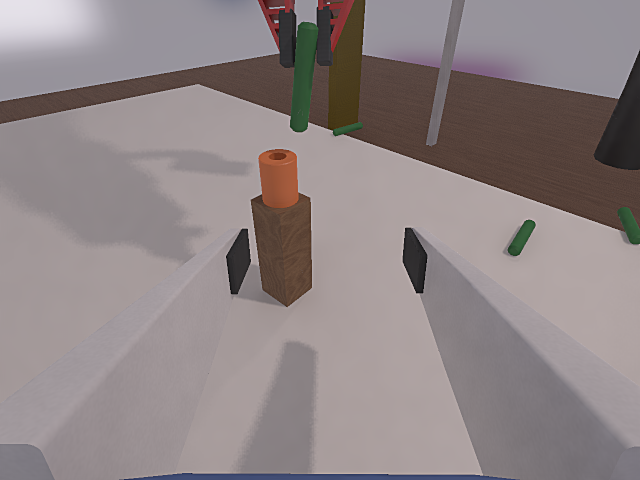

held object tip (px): [298, 130]
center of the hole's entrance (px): [277, 156]
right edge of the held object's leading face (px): [304, 130]
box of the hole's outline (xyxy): [268, 152, 286, 160]
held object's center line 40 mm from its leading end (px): [307, 37]
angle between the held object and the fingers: 26°
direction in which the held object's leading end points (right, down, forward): [-0.13, 0.78, 0.61]
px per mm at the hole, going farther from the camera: 0.8
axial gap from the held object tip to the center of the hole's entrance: 11.5 mm
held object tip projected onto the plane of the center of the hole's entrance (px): [299, 152]
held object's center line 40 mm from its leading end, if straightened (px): [294, 36]
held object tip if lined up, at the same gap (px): [275, 133]

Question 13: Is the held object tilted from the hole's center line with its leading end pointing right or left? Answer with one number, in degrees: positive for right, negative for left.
-7

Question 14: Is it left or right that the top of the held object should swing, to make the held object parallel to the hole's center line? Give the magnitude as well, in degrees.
left, 7°

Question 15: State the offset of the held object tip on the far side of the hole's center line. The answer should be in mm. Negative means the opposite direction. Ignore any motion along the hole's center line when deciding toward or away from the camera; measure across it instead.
3.4

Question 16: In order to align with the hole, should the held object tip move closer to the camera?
yes
